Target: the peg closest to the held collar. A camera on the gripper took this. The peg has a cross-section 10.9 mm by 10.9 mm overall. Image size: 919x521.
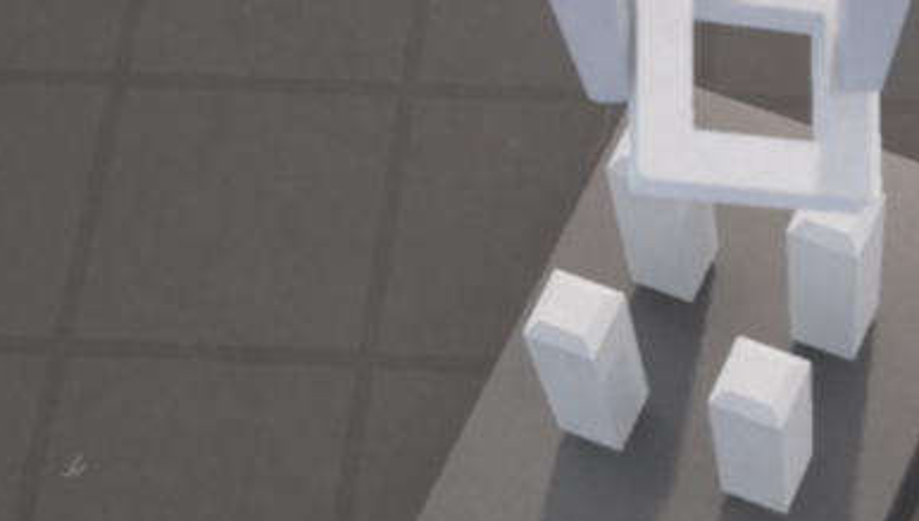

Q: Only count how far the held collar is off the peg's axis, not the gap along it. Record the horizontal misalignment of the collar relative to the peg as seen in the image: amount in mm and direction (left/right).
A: 1.3 mm right

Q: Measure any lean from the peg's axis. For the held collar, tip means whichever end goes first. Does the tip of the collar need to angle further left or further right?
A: Further right

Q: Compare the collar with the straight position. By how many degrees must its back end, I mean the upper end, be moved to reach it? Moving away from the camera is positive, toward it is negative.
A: +10°

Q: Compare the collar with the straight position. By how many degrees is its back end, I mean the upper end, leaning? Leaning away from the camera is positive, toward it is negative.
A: -10°

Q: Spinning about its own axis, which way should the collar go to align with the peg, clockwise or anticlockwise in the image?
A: It should go clockwise.

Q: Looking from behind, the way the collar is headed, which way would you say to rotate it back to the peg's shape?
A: Clockwise.

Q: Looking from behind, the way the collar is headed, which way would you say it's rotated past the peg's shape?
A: Counterclockwise.
